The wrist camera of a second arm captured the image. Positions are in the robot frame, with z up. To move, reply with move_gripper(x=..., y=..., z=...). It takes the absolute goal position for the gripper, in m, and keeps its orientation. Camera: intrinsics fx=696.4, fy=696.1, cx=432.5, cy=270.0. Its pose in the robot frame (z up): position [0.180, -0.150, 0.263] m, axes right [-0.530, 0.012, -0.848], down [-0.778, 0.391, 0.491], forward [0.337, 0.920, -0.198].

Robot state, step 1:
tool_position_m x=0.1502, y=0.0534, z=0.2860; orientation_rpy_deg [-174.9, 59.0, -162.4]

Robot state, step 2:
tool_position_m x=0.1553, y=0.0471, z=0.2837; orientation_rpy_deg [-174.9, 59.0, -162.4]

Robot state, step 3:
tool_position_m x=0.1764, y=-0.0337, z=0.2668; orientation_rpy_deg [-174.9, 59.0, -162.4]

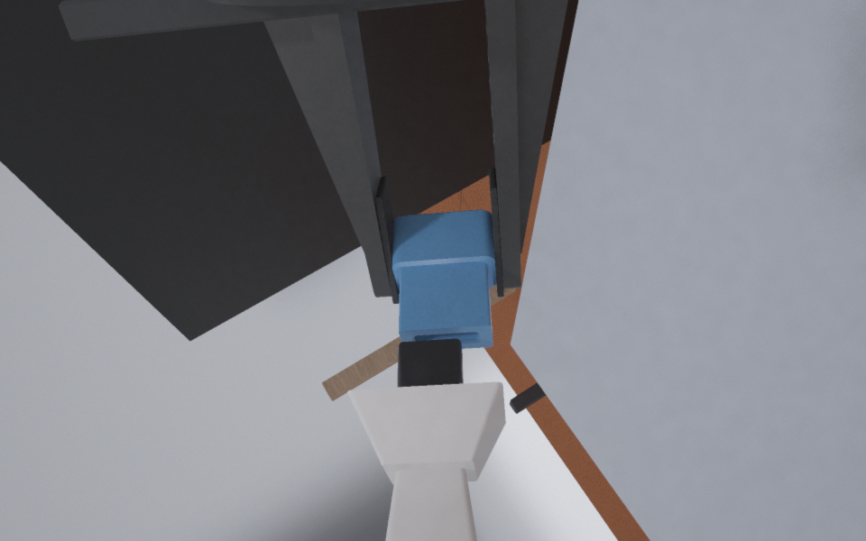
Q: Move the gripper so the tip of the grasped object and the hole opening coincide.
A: move_gripper(x=0.1761, y=-0.0319, z=0.2634)
